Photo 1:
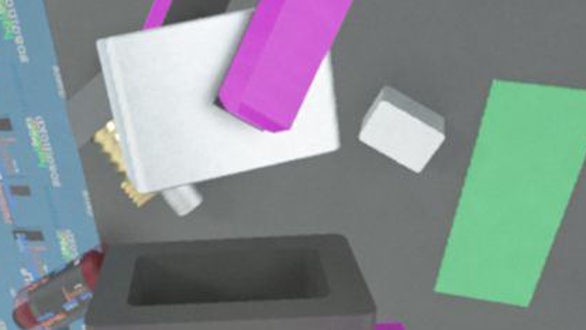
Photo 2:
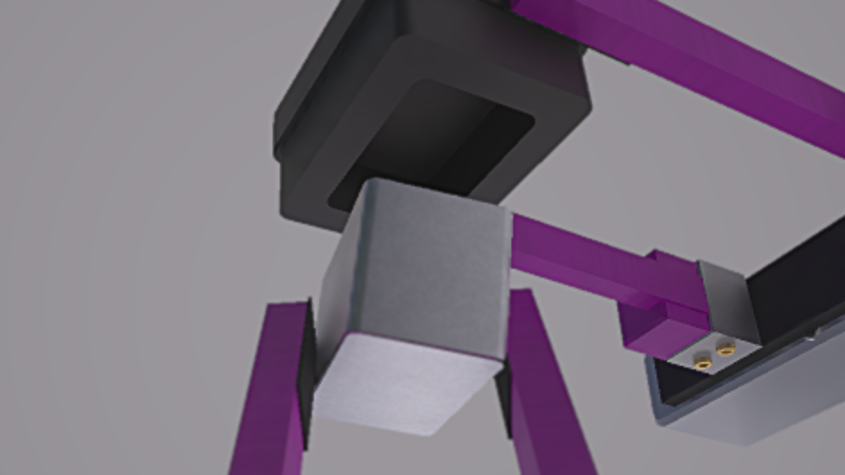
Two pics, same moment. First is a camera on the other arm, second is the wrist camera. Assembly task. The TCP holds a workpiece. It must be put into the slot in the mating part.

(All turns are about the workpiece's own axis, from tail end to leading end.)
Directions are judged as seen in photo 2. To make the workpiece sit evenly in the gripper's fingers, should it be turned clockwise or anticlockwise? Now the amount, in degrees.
Anticlockwise, 17°
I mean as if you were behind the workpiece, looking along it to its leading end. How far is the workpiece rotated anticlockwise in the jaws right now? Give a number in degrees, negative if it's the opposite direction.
-17
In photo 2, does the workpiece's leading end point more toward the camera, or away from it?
Away
